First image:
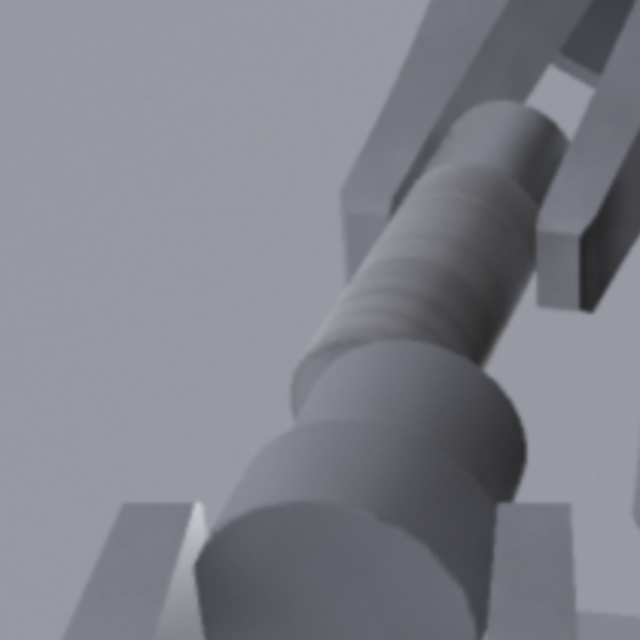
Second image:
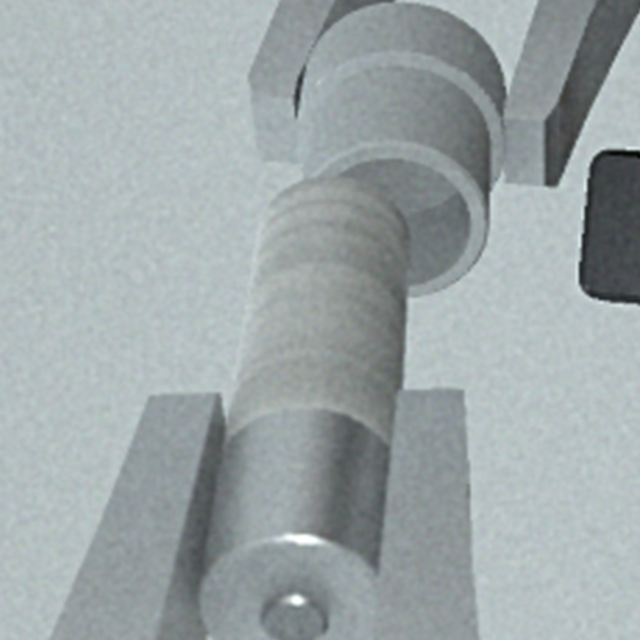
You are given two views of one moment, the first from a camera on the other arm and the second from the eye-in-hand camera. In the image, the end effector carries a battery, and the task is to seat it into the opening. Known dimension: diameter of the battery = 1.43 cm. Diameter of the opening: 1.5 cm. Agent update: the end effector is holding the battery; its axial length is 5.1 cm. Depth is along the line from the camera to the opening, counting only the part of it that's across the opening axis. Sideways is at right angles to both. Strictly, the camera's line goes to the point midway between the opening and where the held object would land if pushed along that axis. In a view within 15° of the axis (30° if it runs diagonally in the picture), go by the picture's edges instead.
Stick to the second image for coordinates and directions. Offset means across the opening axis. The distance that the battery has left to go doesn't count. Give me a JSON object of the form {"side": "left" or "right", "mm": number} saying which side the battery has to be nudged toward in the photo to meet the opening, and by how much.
{"side": "right", "mm": 5.4}

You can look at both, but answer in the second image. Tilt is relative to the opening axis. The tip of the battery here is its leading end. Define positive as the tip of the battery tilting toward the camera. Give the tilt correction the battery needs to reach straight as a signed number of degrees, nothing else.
2

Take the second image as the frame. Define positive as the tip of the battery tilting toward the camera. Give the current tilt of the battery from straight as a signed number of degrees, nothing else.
-2

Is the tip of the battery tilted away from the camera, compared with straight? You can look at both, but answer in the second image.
Yes
